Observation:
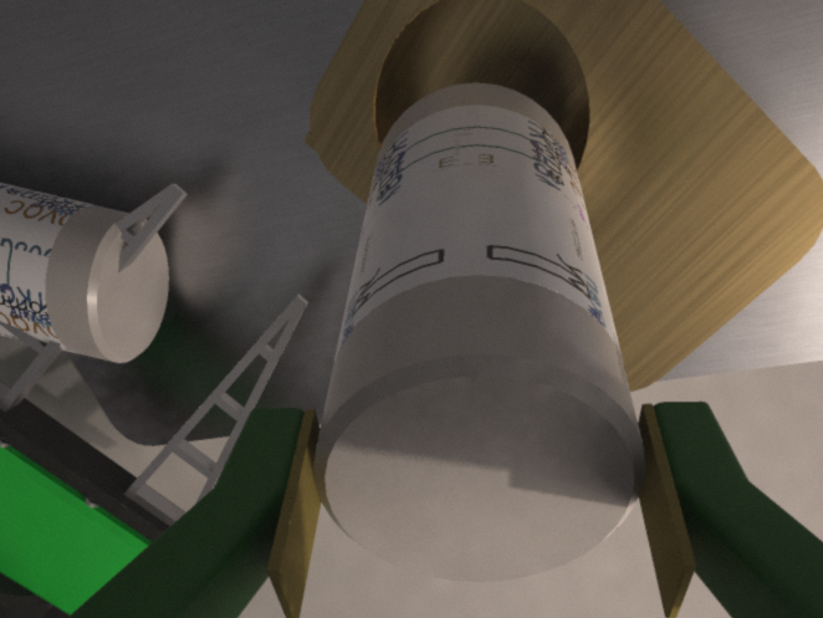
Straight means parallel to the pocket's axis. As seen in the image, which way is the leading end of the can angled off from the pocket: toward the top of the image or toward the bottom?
top

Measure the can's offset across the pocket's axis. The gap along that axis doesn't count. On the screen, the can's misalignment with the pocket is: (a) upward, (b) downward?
(b) downward

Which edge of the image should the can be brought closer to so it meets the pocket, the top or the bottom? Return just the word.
top

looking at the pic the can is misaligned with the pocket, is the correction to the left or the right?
to the left

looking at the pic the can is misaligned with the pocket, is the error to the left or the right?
to the right

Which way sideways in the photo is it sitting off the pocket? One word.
right

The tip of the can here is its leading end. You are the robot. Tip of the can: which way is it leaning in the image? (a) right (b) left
b
